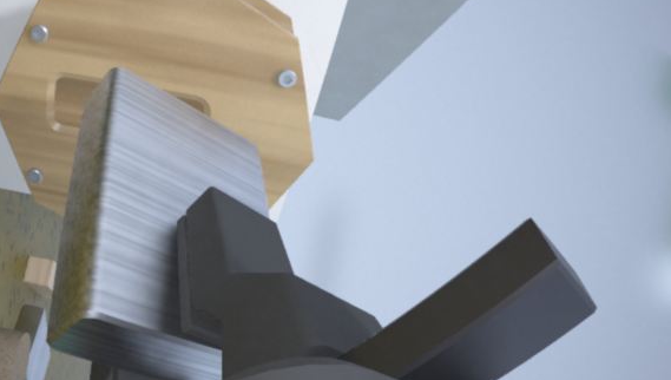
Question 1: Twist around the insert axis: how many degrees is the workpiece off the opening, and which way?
28°, clockwise
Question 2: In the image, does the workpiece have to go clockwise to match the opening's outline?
No.
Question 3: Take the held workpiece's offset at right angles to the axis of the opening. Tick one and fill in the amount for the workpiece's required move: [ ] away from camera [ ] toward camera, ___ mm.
Away from camera, 13.5 mm
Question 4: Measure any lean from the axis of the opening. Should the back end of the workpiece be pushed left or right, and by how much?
Left, 10°
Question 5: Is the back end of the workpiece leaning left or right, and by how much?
Right, 10°
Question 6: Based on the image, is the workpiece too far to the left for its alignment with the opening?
No
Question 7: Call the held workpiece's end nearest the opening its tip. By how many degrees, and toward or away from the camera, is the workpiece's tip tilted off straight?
11 degrees, toward the camera.
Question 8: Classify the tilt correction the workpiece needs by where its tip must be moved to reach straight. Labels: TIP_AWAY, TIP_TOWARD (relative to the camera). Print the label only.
TIP_AWAY
